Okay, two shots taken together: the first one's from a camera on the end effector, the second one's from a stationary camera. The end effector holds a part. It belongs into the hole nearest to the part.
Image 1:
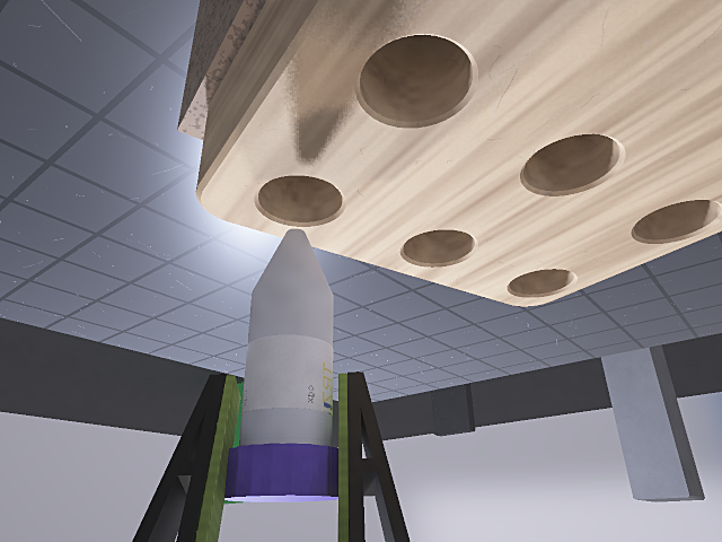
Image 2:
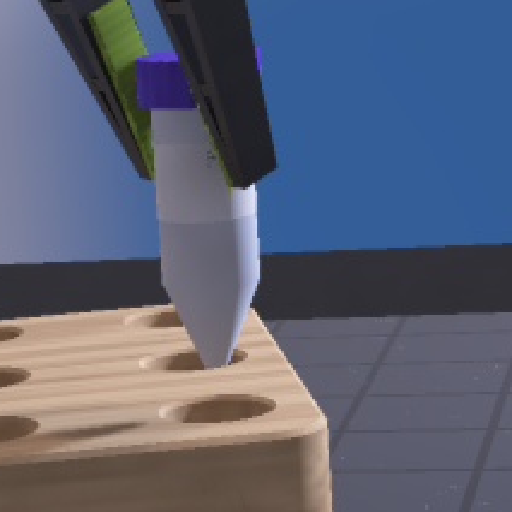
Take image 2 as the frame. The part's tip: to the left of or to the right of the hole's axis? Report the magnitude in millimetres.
Right, 0.4 mm
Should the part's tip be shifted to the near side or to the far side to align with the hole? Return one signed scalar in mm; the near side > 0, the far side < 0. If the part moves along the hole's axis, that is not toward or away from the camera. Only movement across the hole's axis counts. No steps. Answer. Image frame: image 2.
-0.8
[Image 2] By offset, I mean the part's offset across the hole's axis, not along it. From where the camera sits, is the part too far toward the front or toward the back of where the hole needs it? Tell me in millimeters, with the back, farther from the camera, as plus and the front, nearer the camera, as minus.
-0.8 mm
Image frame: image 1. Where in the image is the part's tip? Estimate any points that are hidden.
x=295, y=233
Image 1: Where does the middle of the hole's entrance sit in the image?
x=300, y=203
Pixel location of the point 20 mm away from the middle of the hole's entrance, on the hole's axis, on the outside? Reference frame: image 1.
x=297, y=272
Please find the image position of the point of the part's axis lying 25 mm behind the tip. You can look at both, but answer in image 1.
x=291, y=327
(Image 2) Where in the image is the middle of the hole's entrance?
x=217, y=408
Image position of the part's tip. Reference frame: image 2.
x=216, y=364
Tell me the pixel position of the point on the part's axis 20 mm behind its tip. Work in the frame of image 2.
x=210, y=264
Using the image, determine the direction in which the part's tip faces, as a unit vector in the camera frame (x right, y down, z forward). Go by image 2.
[0.09, 0.96, 0.25]
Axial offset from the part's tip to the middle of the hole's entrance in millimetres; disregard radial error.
9.1 mm
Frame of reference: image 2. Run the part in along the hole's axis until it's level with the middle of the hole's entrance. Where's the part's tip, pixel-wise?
x=219, y=409
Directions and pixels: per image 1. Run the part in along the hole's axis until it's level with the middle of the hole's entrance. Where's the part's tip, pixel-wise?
x=297, y=202
